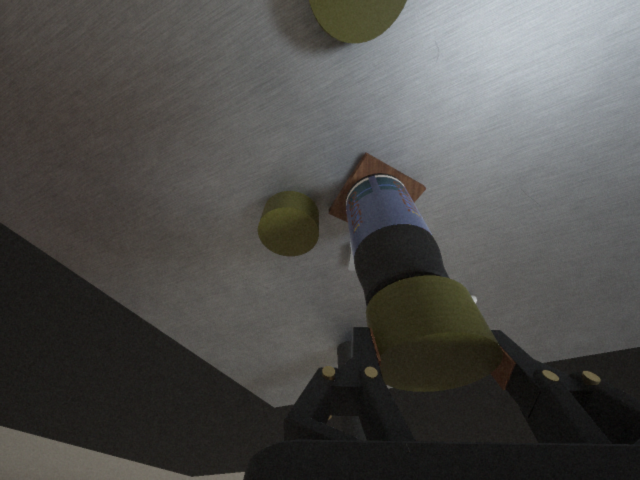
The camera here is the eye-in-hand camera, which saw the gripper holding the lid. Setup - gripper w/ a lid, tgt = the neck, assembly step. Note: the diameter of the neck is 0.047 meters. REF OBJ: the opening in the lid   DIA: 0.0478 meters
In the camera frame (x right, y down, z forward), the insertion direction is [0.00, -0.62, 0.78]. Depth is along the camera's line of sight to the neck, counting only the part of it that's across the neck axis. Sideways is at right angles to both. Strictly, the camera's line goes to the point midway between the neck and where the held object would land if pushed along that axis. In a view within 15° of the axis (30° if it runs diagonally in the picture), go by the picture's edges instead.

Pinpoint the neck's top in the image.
(409, 300)

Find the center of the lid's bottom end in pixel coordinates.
(416, 310)

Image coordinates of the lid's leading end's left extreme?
(367, 321)

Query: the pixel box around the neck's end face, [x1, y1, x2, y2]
[367, 271, 452, 324]

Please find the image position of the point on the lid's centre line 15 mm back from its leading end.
(425, 336)

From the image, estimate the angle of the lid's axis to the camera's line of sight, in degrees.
56

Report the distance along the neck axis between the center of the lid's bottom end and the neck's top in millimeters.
7 mm

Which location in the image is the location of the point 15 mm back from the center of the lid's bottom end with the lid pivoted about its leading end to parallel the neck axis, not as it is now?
(425, 336)

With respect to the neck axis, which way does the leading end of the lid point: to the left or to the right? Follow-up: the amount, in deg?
1° right

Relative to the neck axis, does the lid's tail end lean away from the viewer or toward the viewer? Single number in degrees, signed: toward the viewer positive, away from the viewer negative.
1

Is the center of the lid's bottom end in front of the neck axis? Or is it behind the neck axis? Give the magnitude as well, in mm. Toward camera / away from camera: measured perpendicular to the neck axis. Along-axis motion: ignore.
0 mm
